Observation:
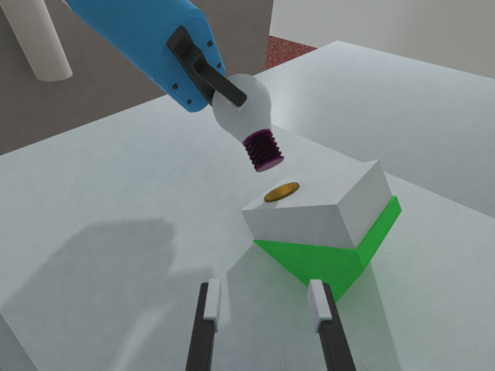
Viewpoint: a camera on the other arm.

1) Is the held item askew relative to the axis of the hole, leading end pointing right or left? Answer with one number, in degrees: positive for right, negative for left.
0

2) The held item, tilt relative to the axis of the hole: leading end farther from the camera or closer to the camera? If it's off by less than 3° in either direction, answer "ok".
closer

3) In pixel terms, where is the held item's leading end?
[270, 165]

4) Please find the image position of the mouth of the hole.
[280, 190]

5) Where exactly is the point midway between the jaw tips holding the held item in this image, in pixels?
[247, 115]

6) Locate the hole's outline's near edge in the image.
[282, 195]

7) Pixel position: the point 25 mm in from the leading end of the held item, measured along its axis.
[257, 138]

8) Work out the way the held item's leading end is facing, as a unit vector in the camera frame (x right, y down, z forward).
[0.41, 0.90, -0.16]

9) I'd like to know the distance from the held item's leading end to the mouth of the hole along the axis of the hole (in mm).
22.5

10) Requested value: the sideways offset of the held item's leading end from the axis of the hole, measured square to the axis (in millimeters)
1.0
